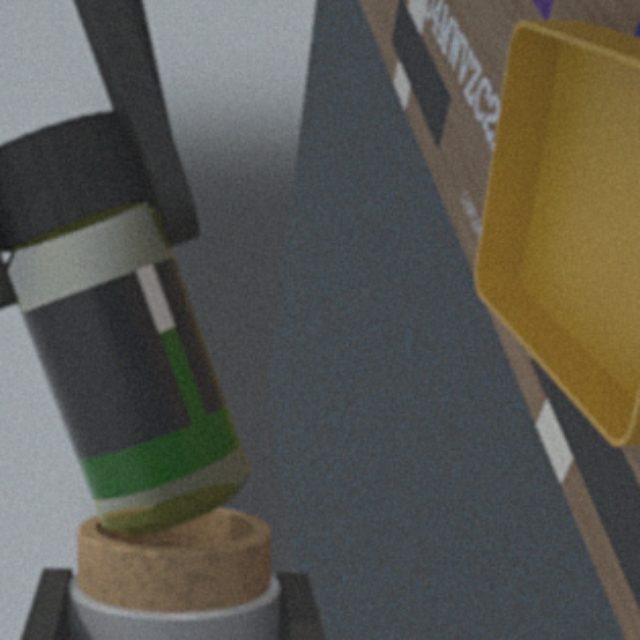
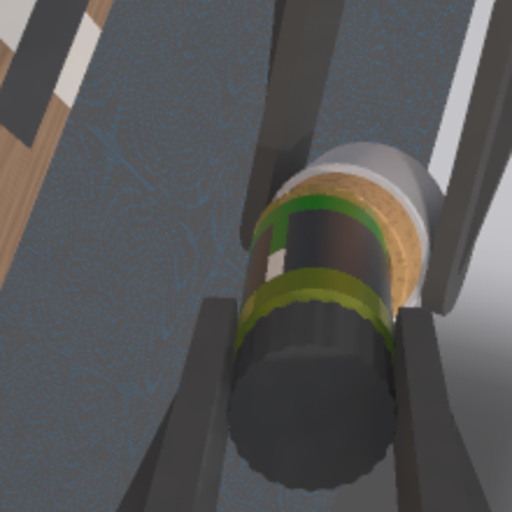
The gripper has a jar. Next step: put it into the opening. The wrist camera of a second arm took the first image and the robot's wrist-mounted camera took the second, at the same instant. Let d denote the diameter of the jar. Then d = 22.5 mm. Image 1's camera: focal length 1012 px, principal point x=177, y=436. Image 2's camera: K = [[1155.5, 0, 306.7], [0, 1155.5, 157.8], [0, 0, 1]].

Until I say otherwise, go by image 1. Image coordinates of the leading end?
x=180, y=508

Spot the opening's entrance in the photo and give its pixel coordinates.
x=174, y=526

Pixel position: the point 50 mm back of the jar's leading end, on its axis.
x=54, y=169

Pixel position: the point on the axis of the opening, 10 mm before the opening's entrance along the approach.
x=174, y=460

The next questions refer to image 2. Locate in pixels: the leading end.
x=319, y=242

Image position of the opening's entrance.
x=327, y=266

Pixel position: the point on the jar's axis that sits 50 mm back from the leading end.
x=312, y=402

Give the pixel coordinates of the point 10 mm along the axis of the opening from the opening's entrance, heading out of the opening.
x=306, y=287

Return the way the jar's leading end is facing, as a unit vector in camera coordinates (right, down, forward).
[0.03, -0.34, 0.94]

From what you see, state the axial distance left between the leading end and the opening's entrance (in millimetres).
4.0 mm

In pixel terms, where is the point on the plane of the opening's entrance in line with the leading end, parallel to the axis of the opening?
x=327, y=234

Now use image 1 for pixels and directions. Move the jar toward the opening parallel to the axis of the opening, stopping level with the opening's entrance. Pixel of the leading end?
x=180, y=536

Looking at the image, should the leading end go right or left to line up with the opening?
left

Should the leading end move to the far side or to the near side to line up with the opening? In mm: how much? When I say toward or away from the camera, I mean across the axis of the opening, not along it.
far side, 5.7 mm

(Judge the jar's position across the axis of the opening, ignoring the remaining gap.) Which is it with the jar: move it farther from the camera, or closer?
Move it farther from the camera, 5.7 mm.

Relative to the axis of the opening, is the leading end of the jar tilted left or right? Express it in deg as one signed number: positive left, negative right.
-20

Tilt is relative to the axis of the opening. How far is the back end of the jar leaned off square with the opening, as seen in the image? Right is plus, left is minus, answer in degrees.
-20°

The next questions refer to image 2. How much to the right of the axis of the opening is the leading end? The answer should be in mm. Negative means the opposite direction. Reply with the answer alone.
0.0
